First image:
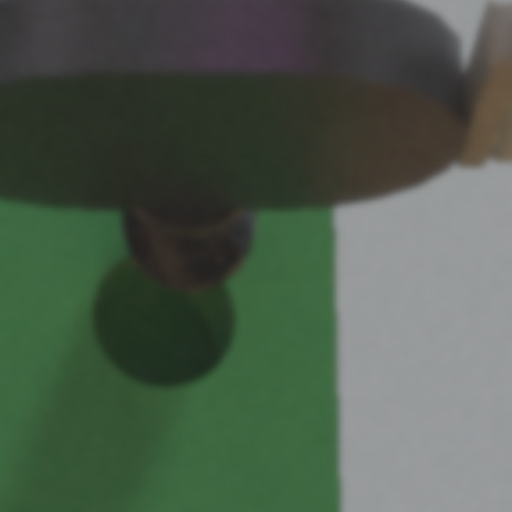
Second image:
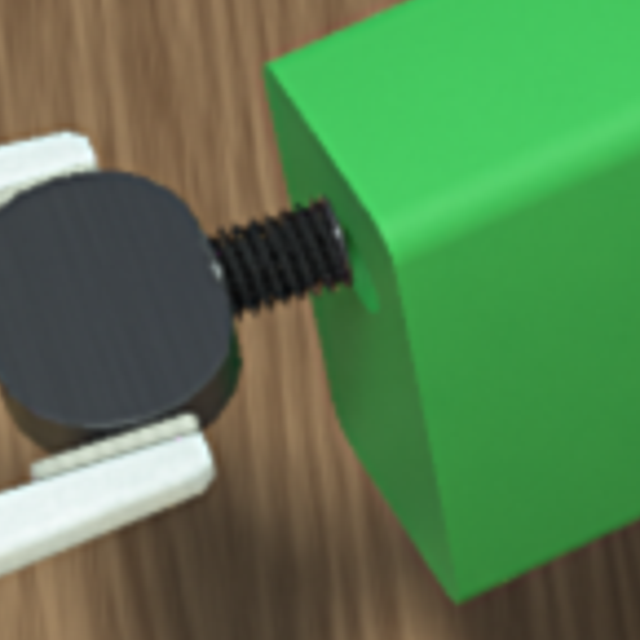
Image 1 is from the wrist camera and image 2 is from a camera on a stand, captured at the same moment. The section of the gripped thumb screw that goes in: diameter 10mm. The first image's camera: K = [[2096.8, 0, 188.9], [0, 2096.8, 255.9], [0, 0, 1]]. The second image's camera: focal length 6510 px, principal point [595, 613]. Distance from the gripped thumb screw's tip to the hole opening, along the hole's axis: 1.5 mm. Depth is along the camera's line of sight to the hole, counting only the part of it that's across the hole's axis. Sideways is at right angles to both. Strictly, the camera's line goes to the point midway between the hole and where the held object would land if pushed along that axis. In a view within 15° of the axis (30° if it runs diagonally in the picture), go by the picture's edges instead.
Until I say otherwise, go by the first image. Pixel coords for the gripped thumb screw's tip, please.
[189, 229]

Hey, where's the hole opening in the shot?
[164, 317]

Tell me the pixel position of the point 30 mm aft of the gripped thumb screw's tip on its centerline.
[189, 69]

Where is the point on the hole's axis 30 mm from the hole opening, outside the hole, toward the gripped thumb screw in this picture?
[236, 181]

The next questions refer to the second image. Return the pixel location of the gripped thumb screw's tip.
[339, 240]

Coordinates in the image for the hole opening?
[354, 265]

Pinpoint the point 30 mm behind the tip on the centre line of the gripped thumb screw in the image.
[51, 330]

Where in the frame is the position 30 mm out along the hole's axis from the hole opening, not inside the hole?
[85, 388]

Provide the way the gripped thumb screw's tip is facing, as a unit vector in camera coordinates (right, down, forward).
[0.94, -0.31, 0.12]

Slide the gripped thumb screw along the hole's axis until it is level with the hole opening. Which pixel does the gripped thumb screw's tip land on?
[352, 234]

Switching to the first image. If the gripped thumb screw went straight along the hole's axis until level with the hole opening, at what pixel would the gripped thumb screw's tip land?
[186, 236]

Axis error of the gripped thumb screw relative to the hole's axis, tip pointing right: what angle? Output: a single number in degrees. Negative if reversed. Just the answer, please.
8

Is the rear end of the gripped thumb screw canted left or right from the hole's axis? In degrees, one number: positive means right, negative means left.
-8

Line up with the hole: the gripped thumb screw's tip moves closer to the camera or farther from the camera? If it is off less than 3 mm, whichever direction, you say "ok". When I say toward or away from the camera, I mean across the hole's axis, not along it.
Closer
